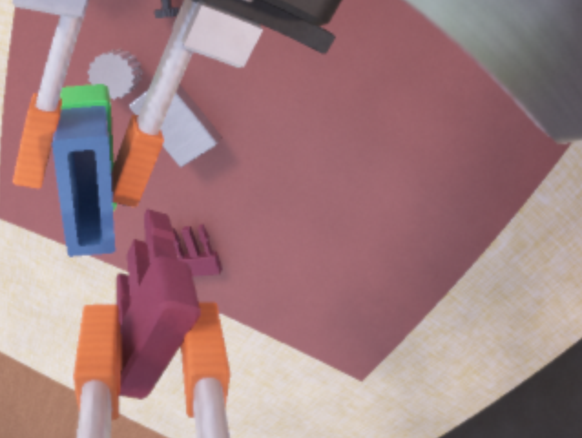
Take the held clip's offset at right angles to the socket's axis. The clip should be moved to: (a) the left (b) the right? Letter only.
a

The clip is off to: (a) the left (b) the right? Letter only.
b

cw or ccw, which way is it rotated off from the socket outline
cw

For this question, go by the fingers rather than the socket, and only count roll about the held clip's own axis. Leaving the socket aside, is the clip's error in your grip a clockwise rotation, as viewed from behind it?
Yes

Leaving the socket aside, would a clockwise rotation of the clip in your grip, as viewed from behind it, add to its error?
Yes

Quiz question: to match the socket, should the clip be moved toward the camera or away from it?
Toward it
